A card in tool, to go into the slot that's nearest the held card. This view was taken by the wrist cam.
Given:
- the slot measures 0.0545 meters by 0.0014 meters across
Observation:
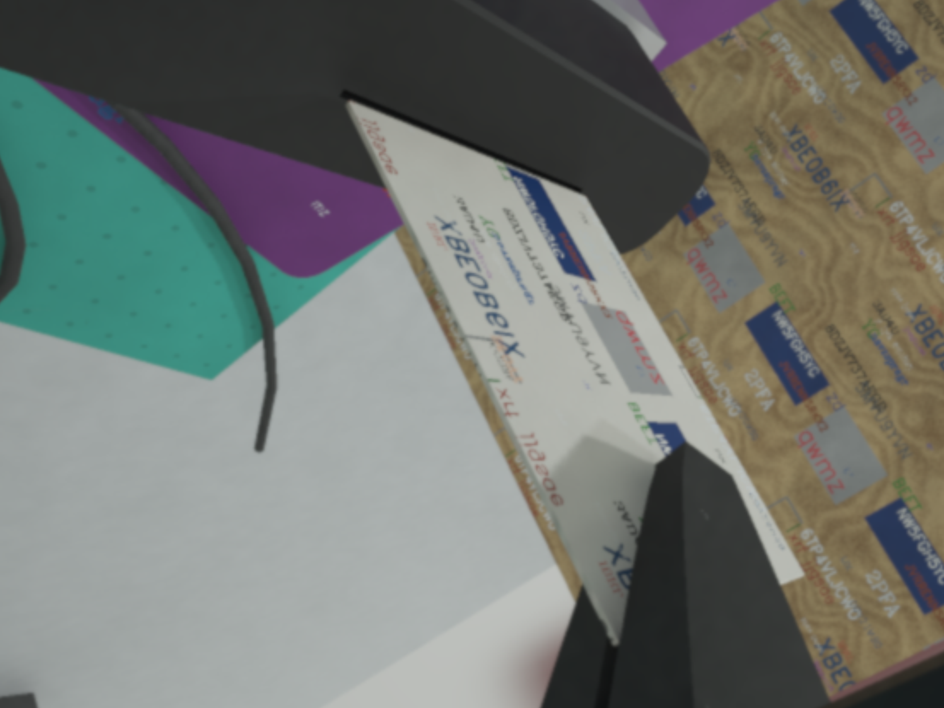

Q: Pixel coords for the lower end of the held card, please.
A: (484, 157)
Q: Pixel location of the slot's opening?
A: (481, 150)
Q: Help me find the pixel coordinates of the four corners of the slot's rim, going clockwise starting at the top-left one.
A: (349, 91), (580, 187), (575, 193), (344, 99)
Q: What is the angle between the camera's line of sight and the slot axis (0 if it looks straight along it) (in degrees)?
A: 49 deg
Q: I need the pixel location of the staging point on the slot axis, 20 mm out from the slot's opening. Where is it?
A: (530, 240)
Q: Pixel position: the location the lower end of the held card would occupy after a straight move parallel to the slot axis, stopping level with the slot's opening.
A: (480, 150)
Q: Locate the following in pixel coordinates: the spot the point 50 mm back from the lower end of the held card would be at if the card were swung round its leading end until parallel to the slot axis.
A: (615, 397)
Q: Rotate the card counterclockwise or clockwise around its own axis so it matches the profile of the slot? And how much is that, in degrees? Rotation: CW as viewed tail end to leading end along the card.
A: 0 deg
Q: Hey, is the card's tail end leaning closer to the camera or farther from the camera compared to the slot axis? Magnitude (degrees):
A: 0 deg
